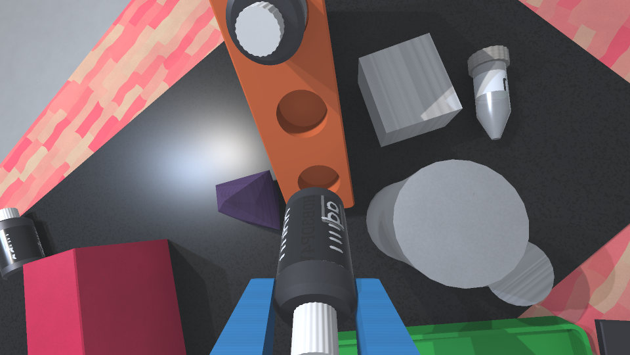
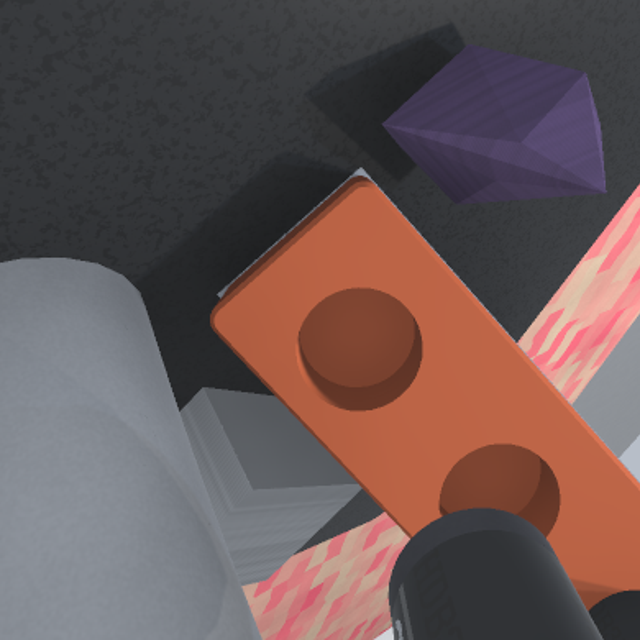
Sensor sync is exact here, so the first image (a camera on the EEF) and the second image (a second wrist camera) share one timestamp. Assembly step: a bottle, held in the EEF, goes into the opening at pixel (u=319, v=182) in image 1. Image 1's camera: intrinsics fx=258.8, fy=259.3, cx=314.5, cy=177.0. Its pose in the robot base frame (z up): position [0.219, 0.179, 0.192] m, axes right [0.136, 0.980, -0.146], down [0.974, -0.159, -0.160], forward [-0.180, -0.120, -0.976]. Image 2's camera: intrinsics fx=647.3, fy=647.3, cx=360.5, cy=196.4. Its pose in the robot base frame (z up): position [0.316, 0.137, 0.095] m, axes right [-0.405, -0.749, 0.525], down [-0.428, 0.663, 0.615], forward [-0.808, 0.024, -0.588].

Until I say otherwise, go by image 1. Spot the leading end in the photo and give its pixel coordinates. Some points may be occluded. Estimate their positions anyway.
(315, 206)
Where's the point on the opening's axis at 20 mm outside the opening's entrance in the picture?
(319, 205)
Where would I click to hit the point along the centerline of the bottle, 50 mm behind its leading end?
(315, 330)
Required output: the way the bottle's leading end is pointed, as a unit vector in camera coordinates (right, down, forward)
[0.00, -0.58, 0.82]
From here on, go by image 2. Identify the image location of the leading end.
(471, 578)
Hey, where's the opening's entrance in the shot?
(359, 349)
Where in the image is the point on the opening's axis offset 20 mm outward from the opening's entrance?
(364, 386)
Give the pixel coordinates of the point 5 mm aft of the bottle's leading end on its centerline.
(480, 605)
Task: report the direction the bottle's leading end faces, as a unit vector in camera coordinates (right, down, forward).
[-0.08, -0.13, 0.99]
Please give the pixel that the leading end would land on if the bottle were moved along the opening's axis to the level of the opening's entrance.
(425, 436)
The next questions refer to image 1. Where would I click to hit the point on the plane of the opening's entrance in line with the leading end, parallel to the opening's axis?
(314, 150)
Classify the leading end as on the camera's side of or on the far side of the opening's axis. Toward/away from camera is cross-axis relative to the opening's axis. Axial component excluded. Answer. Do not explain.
Camera's side
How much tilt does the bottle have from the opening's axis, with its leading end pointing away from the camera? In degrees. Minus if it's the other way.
3
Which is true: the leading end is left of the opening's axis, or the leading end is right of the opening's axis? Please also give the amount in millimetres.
Left, 2.3 mm
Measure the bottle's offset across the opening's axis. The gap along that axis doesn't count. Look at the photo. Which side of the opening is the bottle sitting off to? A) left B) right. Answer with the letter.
A
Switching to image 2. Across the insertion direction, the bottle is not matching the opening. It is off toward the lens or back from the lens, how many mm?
Back from the lens, 21.7 mm.
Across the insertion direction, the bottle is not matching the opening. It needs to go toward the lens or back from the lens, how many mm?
Toward the lens, 21.7 mm.
